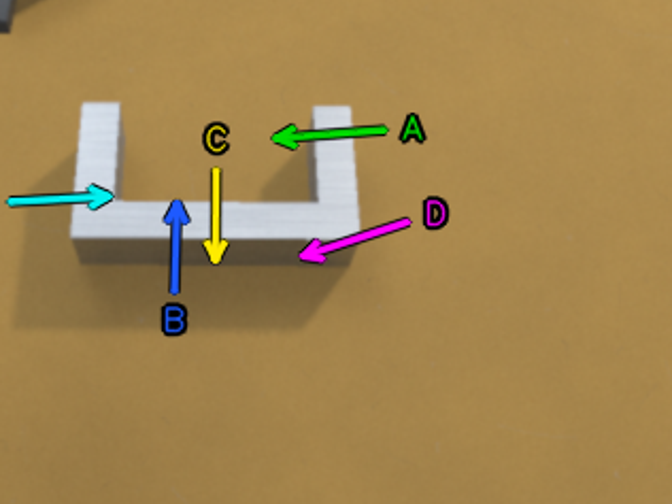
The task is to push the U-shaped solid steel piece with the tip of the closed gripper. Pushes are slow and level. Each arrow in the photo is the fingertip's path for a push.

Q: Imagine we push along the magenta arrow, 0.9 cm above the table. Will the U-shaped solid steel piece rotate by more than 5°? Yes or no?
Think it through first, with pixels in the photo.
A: The push goes from (407, 222) to (303, 256).
In the photo, it goes mostly left.
The center of mass is at (215, 204). Projected to the push's height, it's at (215, 210).
The push's line passes below the center of mass.
Pushing left, below the center of mass, turns it clockwise.
Answer: Yes
